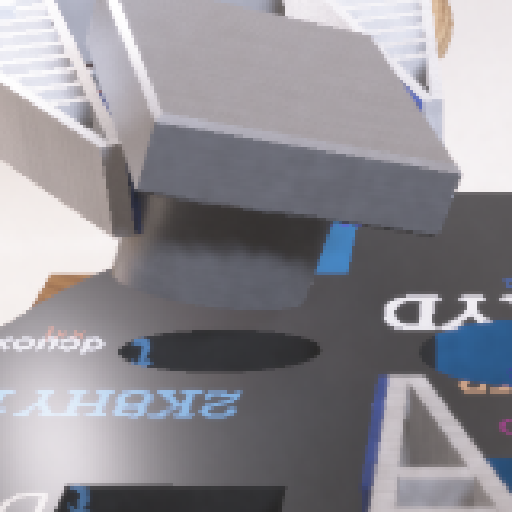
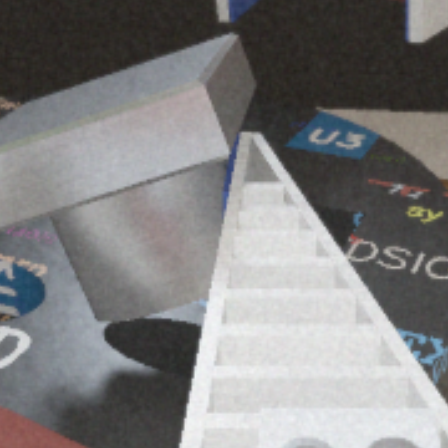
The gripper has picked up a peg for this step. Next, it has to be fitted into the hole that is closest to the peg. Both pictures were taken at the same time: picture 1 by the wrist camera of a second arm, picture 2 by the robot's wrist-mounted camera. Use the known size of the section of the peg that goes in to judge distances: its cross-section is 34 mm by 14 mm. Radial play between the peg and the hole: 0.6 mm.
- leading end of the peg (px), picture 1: (211, 285)
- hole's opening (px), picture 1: (220, 350)
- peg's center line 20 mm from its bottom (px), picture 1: (243, 182)
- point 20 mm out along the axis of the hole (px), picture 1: (208, 246)
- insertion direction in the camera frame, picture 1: [0.00, 0.85, 0.52]
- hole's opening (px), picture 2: (181, 347)
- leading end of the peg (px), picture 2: (179, 291)
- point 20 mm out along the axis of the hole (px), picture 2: (174, 259)
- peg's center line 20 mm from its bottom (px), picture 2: (139, 197)
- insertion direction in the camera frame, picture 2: [0.00, 0.91, 0.40]
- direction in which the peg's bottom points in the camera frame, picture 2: [0.32, 0.91, 0.25]
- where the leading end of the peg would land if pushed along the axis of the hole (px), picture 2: (183, 346)
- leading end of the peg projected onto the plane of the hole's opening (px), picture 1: (218, 351)
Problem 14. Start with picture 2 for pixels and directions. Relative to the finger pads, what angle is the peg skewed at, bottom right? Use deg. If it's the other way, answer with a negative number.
19
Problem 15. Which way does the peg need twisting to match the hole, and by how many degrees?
Clockwise, 22°
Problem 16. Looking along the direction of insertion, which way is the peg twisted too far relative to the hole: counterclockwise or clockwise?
counterclockwise
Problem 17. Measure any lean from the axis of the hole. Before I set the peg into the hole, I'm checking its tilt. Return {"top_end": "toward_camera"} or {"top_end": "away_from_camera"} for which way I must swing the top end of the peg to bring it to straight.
{"top_end": "toward_camera"}
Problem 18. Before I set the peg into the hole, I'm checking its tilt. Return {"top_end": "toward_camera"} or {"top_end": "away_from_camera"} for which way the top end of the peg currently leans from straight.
{"top_end": "away_from_camera"}
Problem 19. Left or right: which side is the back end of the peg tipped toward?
Left
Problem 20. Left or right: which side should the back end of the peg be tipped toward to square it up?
Right
